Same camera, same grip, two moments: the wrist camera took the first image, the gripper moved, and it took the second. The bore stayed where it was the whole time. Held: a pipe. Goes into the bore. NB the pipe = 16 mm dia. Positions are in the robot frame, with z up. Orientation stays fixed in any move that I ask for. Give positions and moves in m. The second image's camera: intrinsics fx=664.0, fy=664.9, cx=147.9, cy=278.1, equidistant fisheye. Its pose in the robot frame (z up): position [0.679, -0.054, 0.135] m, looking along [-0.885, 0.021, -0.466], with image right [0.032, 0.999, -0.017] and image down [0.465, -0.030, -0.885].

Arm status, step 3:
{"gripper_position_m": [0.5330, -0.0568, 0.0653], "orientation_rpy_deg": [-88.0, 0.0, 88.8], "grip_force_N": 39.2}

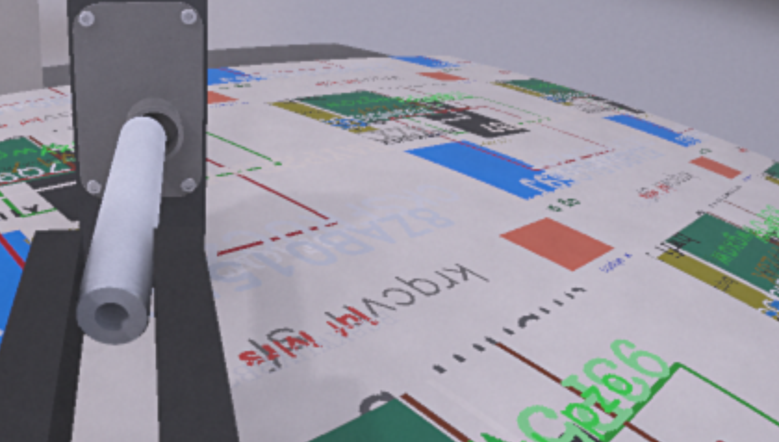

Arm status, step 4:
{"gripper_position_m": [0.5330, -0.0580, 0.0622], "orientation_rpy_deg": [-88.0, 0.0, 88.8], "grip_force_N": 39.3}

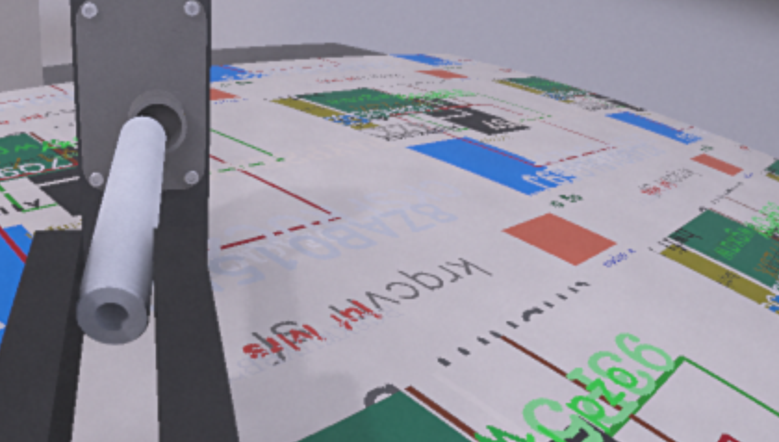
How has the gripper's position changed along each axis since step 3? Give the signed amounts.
[0.0000, -0.0012, -0.0031]

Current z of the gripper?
0.0622 m

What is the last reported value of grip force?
39.3 N

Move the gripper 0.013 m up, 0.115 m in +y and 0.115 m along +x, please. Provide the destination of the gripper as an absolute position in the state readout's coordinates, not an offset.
[0.6480, 0.0570, 0.0752]
